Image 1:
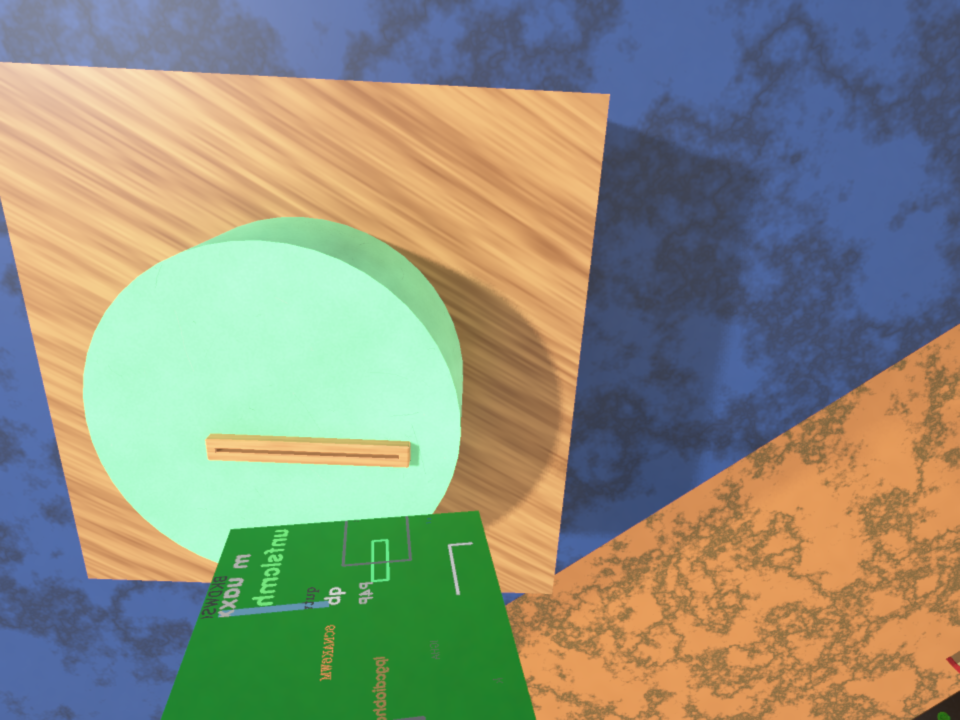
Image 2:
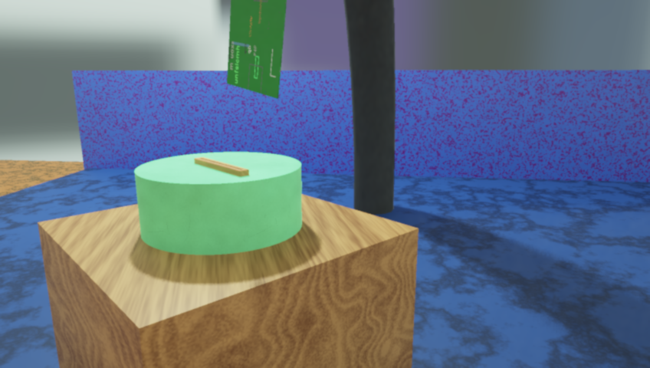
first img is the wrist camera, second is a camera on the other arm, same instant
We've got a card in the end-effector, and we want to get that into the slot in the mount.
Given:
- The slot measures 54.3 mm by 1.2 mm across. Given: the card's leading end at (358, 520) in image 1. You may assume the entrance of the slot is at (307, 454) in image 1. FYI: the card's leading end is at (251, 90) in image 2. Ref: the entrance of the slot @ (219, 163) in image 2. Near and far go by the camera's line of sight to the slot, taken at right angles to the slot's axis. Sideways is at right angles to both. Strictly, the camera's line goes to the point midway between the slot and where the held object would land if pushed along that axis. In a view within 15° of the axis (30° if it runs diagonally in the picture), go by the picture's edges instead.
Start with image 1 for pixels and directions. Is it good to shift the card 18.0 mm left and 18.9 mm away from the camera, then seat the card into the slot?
Not yet. Tilt the card's back end 7° left and 4° away from the camera, pivoting on its tip. Then make that move, and push it straight in.
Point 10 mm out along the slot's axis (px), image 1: (299, 471)
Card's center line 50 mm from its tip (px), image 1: (349, 713)
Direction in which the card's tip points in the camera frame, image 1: [-0.15, -0.35, 0.92]
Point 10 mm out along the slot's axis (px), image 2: (219, 148)
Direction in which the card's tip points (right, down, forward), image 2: [-0.12, 0.94, 0.32]
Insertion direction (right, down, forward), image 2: [0.00, 0.97, 0.23]
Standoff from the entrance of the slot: 47.9 mm
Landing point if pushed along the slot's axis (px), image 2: (253, 166)
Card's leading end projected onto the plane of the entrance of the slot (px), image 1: (386, 423)
